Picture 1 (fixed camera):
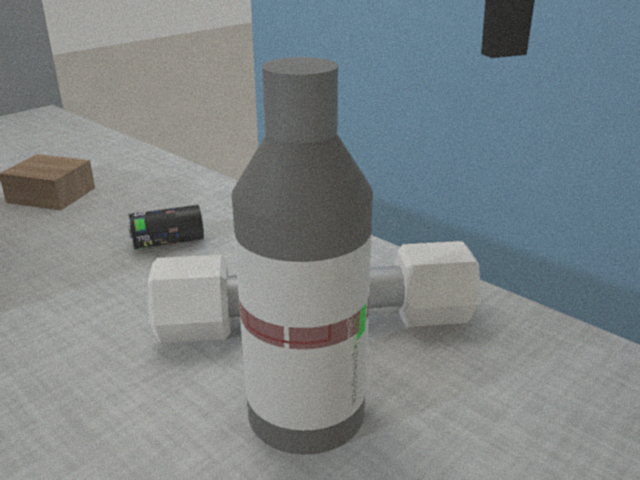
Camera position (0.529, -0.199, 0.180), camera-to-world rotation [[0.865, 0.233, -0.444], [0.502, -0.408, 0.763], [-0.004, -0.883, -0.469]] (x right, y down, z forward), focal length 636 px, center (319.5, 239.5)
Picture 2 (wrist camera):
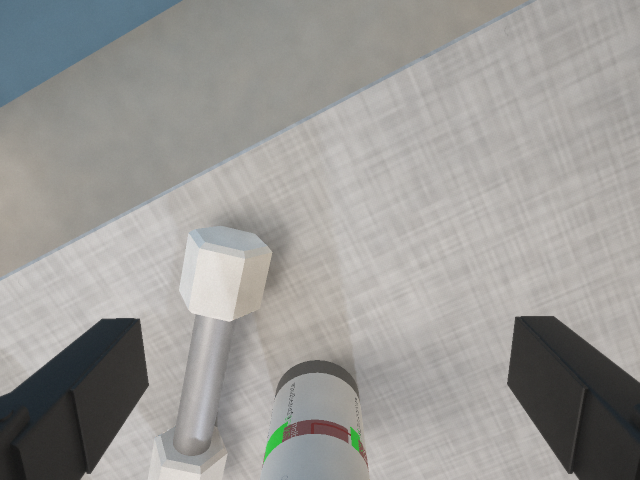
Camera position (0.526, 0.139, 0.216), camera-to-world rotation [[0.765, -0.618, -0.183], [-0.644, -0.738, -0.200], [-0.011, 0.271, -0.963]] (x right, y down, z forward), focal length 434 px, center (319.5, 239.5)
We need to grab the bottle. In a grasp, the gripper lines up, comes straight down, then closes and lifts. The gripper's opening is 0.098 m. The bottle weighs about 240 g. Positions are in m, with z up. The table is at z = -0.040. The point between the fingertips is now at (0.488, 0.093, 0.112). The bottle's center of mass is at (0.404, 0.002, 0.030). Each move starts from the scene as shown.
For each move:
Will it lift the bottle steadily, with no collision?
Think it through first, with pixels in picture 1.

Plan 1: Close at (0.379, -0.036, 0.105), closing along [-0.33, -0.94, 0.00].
Open fingertips: (45, 174) and (292, 113)
Their height above the table: 0.145 m
Way in: a finger hits the bottle at (288, 58).
Answer: No.

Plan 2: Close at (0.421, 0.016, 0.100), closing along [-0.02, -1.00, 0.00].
Open fingertips: (287, 173) and (408, 102)
Their height above the table: 0.140 m
Way in: clear.
The fingers overlap it by 0.027 m from their tips.
They only catch its edge, so the first finger pushes it aside.
Answer: No.

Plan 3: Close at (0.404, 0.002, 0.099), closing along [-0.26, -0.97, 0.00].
Open fingertips: (196, 172) and (382, 112)
Their height above the table: 0.139 m
Way in: clear.
The fingers overlap it by 0.028 m from their tips.
Width at the pads: 0.028 m
Once gripped, the pads press on it about 30° from head-on.
Weight: about 240 g
Center of mass: (304, 290), 0.000 m horizontally from the middle of where it's gripped
The pads can hold that.
Answer: Yes.

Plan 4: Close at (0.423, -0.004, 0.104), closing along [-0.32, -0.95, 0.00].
Open fingertips: (222, 171) and (423, 110)
Their height above the table: 0.144 m
Way in: clear.
The fingers overlap it by 0.023 m from their tips.
They meet a corner or a slope.
That's too steep for friction to hold.
Answer: No.

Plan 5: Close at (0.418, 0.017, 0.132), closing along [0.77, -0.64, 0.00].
Open fingertips: (309, 25) and (416, 76)
Their height above the table: 0.172 m
Way in: clear.
Between the pads: nothing. They close 0.005 m short of it.
Answer: No.

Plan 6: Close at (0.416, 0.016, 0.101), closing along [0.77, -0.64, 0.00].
Open fingertips: (305, 97) and (403, 172)
Their height above the table: 0.141 m
Way in: clear.
The fingers overlap it by 0.026 m from their tips.
They meet a corner or a slope.
That's too steep for friction to hold.
Answer: No.

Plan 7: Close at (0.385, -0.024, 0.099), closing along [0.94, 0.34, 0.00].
Open fingertips: (96, 143) and (351, 158)
Their height above the table: 0.139 m
Way in: clear.
The fingers overlap it by 0.028 m from their tips.
They only catch its edge, so the first finger pushes it aside.
Answer: No.

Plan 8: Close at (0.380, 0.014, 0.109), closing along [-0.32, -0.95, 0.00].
Open fingertips: (159, 121) and (351, 77)
Their height above the table: 0.149 m
Way in: clear.
Between the pads: nothing. They close 0.003 m to the side of it.
Answer: No.
